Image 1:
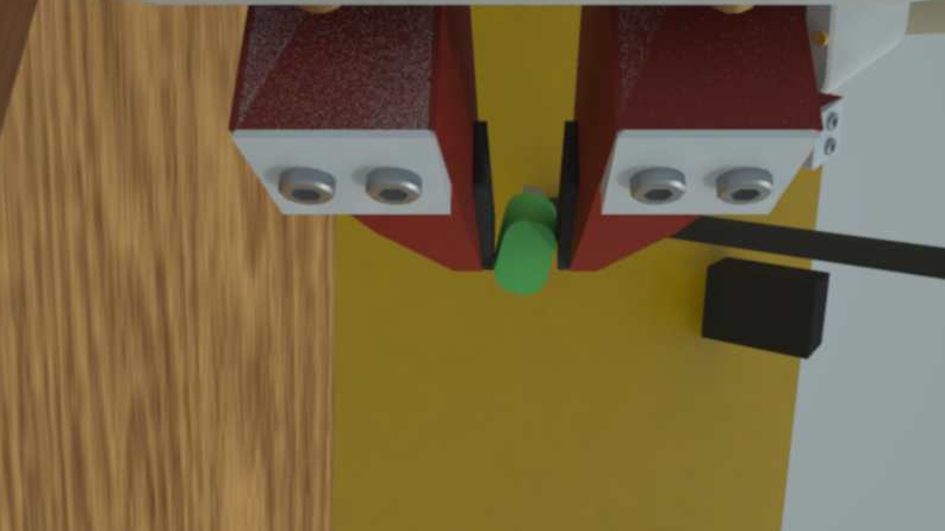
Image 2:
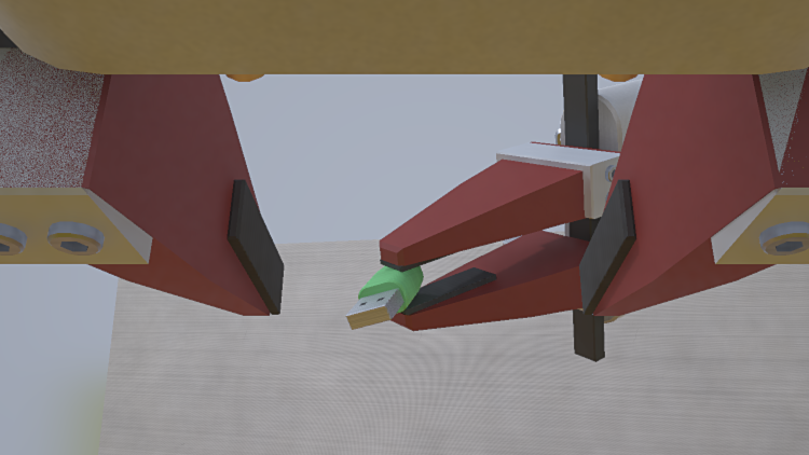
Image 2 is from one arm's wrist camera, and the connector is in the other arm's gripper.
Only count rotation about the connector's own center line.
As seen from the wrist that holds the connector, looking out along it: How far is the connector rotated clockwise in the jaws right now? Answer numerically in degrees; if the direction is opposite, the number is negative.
15

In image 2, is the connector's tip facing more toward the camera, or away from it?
Toward

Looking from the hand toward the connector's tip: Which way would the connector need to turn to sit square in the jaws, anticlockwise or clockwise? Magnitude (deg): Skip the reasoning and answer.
Anticlockwise, 15°
